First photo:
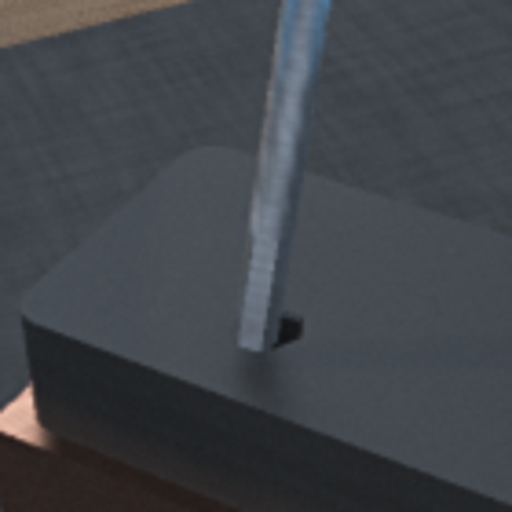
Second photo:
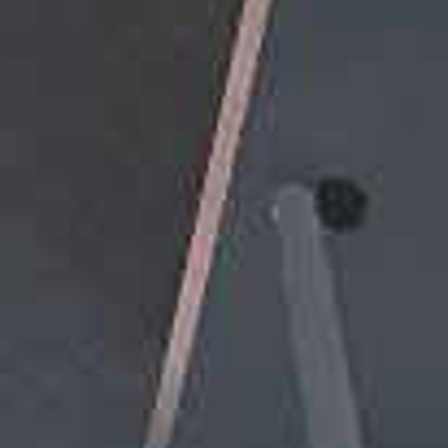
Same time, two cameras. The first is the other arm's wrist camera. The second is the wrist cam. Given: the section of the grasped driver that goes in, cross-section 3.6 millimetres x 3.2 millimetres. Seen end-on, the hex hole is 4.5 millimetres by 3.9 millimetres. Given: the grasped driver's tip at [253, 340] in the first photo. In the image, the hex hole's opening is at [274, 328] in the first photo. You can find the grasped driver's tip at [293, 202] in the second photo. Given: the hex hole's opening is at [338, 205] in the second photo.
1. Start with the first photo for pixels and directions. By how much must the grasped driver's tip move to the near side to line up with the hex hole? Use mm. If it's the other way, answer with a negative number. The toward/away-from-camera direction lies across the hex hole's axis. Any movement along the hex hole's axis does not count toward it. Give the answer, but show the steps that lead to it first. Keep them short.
The first photo: tip at [253, 340], hex hole at [274, 328]
The second photo: tip at [293, 202], hex hole at [338, 205]
Let g be the gap along the axis, d the offset away from the first photo's camera, and s the offset to the right in the first photo
s ≈ -1.7 mm
In the first photo it looks -0.9 mm out along the axis: 0.78 g + 0.62 d = -0.9
In the second photo it looks -3.5 mm across the axis (right is positive): 0.88 d + 0.48 s = -3.5
Solving: g = 1.3 mm, d = -3.1 mm
Answer: -3.1

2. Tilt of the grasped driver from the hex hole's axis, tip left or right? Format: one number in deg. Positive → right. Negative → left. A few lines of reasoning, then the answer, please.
Tip at [253, 340]
20 mm back along its center line: [289, 113]
If it were straight, that would be at [237, 126]
The difference has a component of 52.1 px right
At about 13.39 px/mm, that's 52.1 / 13.39 = 3.9 mm
Its rear end leans asin(3.9 / 20) = 11° that way, so its tip points left
Answer: -11

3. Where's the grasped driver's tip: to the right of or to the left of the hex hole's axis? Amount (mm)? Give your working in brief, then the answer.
Tip at [253, 340], hex hole at [274, 328]
Gap along the axis ≈ 1.4 mm
Pushed straight in, it lands at [254, 354]
Its miss has a component of 21.4 px left
Scale that way ≈ 12.6 px/mm
Offset = 21.4 / 12.6 = 1.7 mm
Answer: left, 1.7 mm

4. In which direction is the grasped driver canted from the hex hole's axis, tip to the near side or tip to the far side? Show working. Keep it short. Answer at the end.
If it were straight, the grasped driver would be seen about 51° from end-on
It's seen about 57° from end-on
Its rear end leans 57 - 51 = 6° to the far side, so its tip points to the near side
Answer: near side

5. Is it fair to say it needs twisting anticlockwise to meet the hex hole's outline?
No

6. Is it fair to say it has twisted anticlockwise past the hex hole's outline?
Yes

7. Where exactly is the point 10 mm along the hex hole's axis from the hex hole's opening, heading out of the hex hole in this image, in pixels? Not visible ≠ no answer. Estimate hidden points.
[267, 225]

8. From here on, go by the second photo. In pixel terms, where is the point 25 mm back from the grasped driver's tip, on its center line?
[325, 384]

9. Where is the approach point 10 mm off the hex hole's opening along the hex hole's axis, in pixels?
[331, 255]

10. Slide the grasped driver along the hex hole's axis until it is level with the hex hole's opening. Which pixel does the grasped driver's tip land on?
[294, 196]
